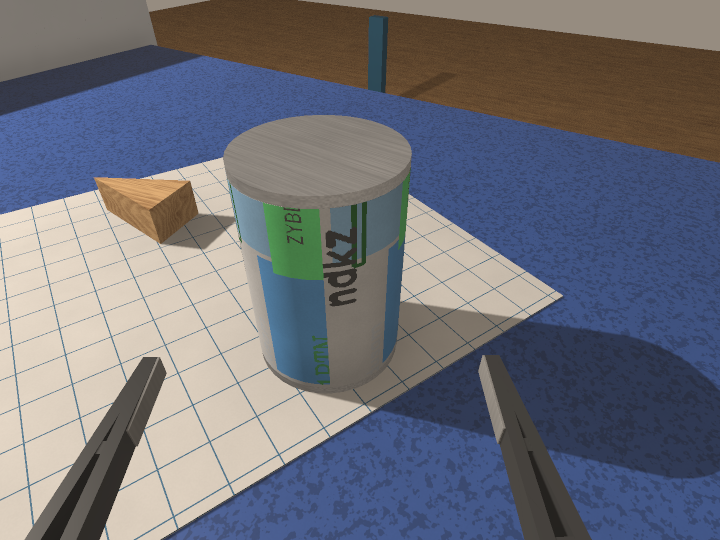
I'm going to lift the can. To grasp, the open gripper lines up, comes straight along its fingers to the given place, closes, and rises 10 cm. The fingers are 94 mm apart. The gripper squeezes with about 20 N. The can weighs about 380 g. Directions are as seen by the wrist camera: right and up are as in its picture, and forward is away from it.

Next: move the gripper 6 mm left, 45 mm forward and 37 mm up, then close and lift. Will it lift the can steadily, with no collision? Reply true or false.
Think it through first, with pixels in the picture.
Open fingertips: [197, 247] and [434, 246]
Their height above the table: 80 mm
Way in: clear.
The fingers overlap it by 12 mm from their tips.
They only catch its edge, so the first finger pushes it aside.
Answer: false

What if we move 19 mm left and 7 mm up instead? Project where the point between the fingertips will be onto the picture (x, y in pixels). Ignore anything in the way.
[256, 339]

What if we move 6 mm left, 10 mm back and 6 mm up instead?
[298, 351]

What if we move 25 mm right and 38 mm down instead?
[407, 493]
